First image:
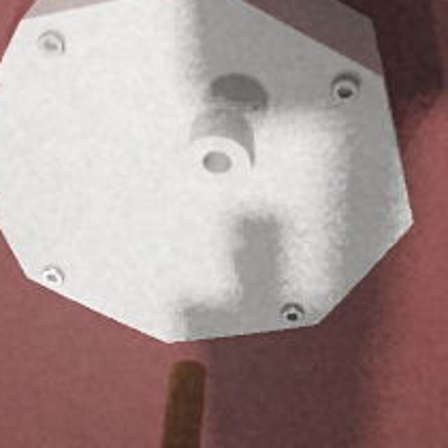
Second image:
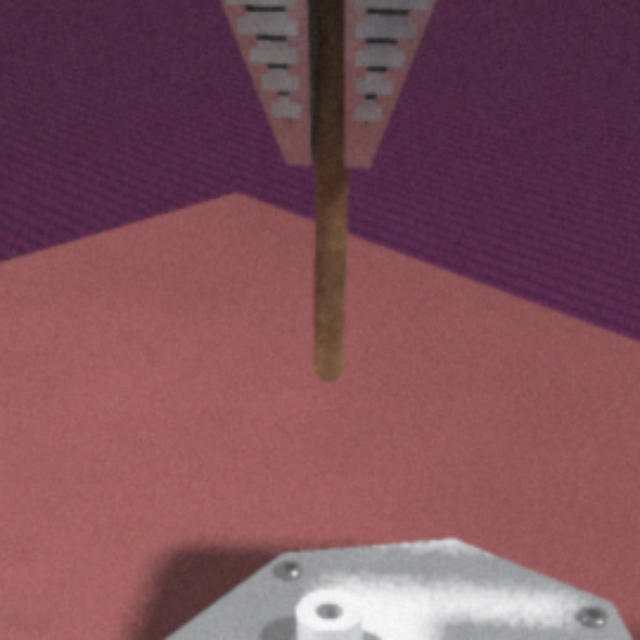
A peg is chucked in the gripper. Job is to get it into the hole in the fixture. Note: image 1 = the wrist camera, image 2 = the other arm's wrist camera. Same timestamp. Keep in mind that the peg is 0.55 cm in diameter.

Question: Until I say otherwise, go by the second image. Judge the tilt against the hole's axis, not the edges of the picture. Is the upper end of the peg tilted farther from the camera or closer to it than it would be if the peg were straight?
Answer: farther
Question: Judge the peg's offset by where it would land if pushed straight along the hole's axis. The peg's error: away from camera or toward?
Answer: Away from the camera.
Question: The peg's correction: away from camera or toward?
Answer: Toward the camera.
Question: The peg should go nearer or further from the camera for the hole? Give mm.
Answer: Nearer, 0.8 mm.
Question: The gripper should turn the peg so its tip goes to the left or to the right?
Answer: So the tip goes to the right.
